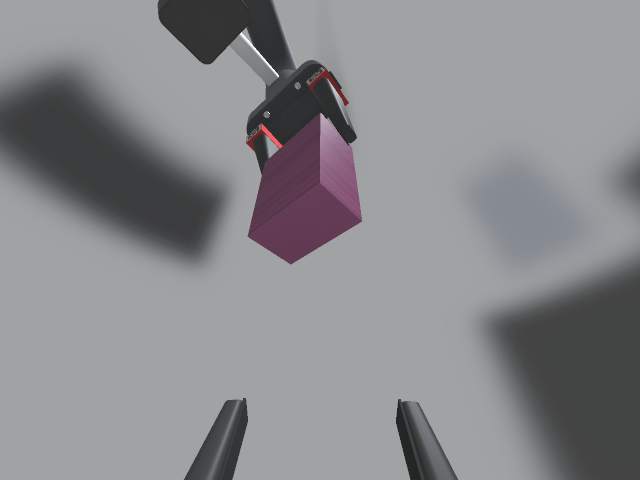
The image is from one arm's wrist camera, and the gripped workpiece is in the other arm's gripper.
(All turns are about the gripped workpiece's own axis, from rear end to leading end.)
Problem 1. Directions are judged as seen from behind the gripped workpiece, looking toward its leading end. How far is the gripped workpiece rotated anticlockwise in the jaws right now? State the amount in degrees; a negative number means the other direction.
-5
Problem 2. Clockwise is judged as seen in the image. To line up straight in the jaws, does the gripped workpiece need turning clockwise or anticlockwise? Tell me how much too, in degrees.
Clockwise, 5°
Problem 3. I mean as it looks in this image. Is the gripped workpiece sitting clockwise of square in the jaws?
No
